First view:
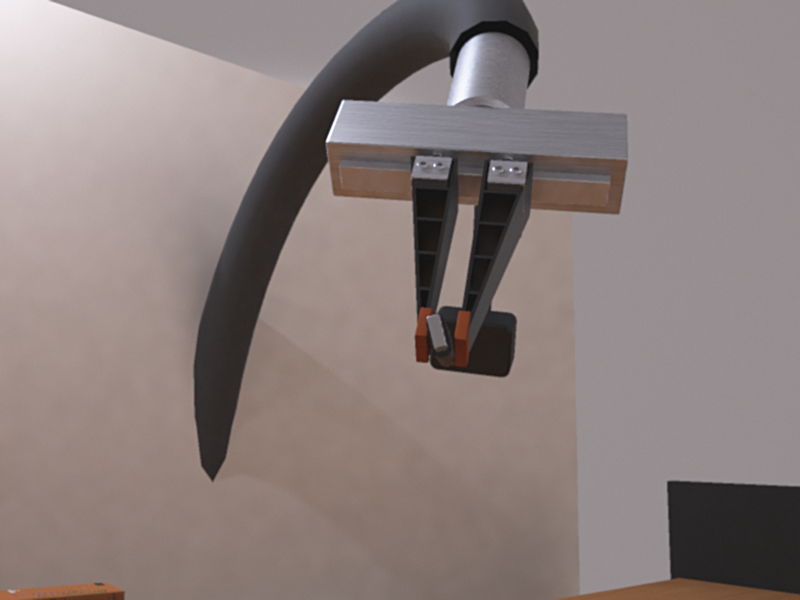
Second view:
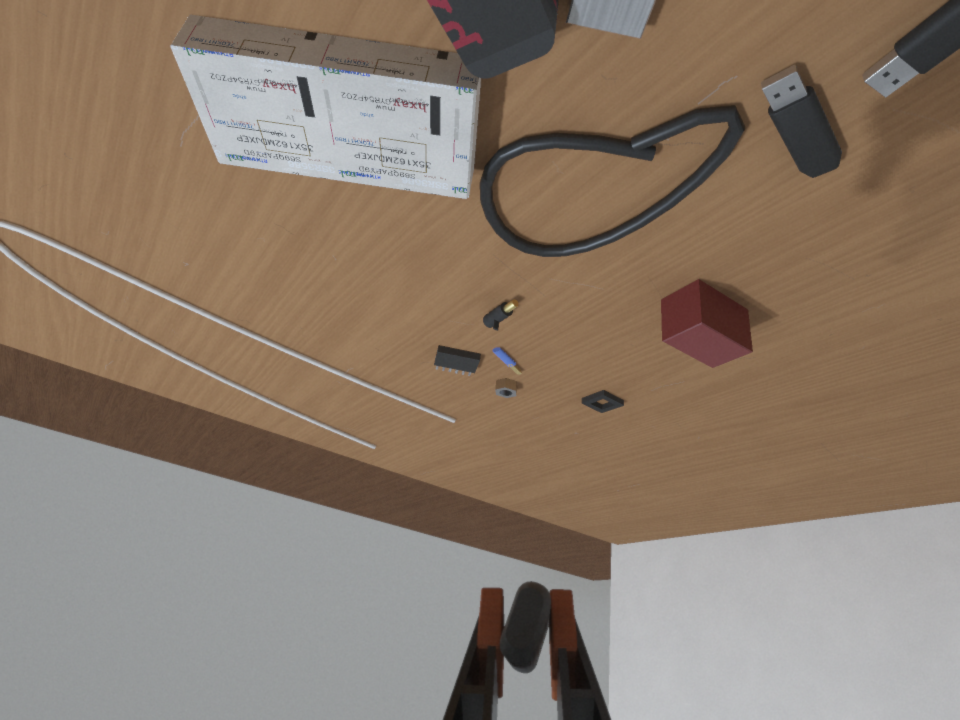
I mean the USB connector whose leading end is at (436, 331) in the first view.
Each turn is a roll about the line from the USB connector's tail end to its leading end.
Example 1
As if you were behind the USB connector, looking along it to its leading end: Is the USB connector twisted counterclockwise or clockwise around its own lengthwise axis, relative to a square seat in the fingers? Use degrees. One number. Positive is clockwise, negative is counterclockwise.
19.9
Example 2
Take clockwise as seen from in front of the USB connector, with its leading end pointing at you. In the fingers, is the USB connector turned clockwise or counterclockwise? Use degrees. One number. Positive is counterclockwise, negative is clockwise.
19.9
